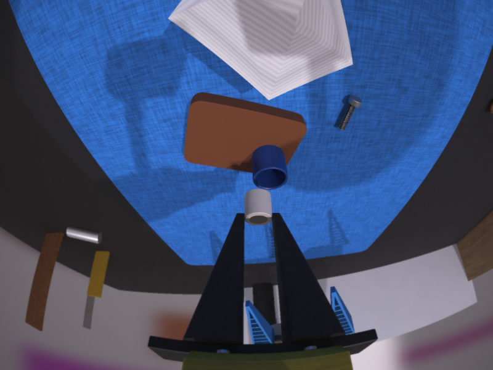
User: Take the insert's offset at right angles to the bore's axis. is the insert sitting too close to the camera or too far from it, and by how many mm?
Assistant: too close to the camera, 4 mm
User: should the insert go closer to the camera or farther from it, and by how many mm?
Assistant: farther from the camera, 4 mm
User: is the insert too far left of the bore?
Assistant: yes
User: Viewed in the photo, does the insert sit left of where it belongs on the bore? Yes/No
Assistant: Yes
